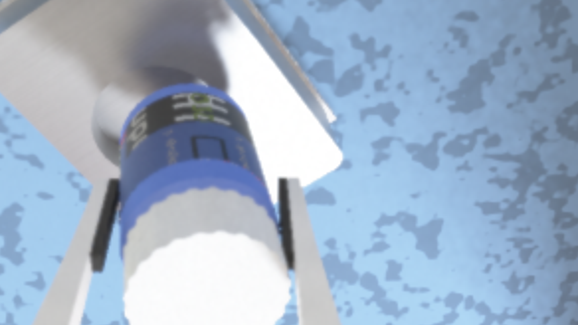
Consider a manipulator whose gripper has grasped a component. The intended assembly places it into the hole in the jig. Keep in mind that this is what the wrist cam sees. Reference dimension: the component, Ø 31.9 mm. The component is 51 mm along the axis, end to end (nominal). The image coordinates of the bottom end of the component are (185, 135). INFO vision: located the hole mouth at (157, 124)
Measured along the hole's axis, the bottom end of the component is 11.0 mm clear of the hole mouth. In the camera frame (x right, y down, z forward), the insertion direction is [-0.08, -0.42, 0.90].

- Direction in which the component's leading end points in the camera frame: [-0.14, -0.41, 0.90]
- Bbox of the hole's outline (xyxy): [90, 66, 223, 177]
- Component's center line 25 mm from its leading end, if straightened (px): (187, 203)

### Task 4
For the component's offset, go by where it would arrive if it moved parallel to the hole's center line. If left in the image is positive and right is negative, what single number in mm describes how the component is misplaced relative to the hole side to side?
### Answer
-7.0 mm
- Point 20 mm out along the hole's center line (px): (156, 172)

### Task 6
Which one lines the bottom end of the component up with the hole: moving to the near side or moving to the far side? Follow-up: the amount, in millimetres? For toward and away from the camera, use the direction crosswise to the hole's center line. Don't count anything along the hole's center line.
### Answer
3.8 mm to the far side
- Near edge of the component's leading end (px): (185, 86)
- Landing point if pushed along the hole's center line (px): (184, 111)

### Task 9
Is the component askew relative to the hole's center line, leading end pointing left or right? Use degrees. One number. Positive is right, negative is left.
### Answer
-4

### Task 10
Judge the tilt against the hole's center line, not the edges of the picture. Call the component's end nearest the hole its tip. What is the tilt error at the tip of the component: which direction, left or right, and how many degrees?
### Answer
Left, 4°
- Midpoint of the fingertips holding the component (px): (198, 184)
